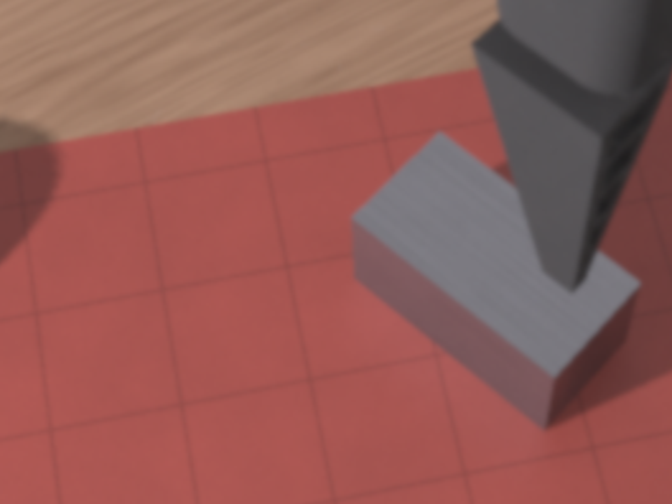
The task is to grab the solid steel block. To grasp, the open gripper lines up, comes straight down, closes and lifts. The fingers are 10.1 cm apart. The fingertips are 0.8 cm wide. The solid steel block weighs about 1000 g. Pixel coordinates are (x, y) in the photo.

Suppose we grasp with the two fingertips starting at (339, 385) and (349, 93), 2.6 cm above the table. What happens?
It slips out as the fingers close.
